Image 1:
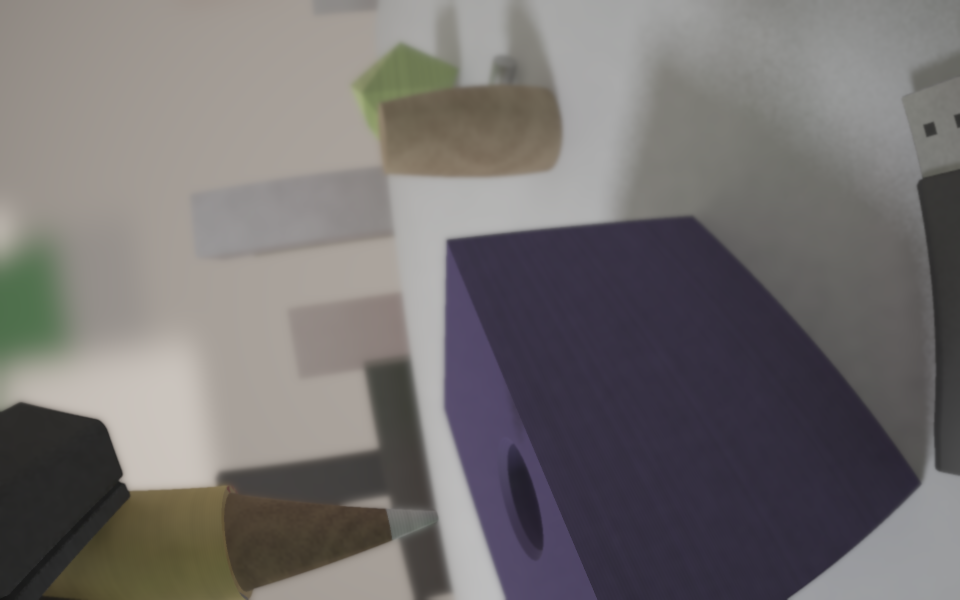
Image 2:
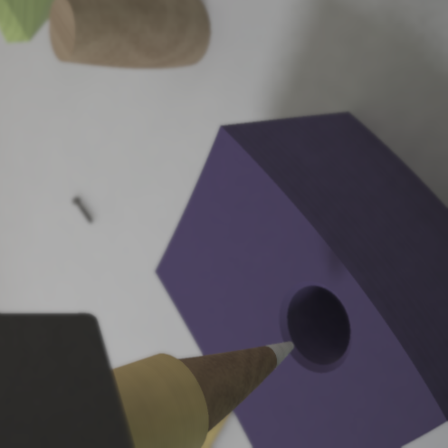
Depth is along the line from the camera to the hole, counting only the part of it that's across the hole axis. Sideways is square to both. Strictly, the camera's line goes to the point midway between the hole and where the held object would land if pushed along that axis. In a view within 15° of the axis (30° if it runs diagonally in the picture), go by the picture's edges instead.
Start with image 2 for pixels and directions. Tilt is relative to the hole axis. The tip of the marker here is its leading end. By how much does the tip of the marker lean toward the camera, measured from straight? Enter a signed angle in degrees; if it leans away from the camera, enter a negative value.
-4.7°

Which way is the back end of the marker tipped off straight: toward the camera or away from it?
The back end is tipped toward the camera.

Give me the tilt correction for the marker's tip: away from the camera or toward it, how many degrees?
Toward the camera, 4.7°

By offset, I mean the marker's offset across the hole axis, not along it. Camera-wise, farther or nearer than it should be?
Nearer

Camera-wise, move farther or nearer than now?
Farther

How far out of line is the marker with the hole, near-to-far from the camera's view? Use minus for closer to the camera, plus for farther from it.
-4.7 mm
